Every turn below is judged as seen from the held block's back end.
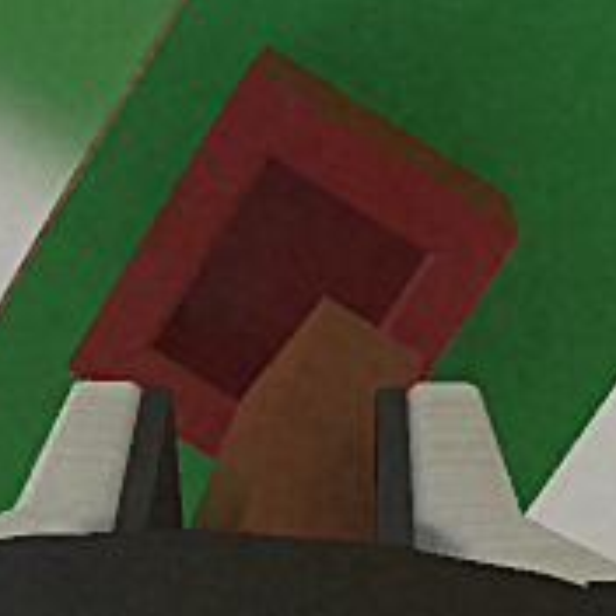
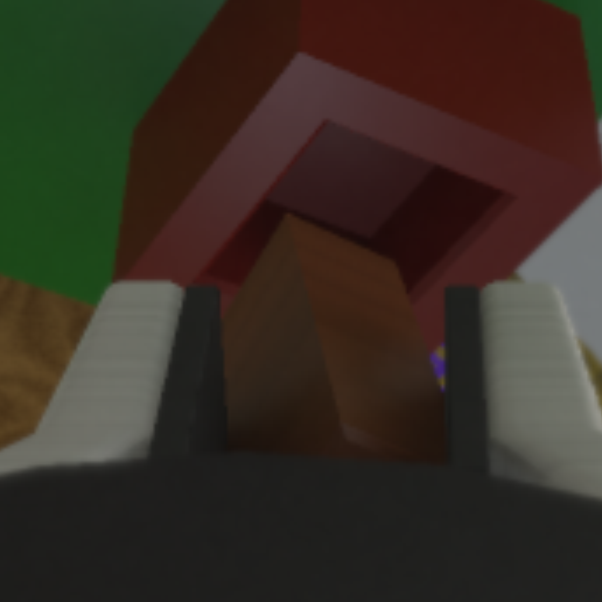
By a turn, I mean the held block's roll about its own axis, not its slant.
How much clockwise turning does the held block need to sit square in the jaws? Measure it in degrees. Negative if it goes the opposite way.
-32

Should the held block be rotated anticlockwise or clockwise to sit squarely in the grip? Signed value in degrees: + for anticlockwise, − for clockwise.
32
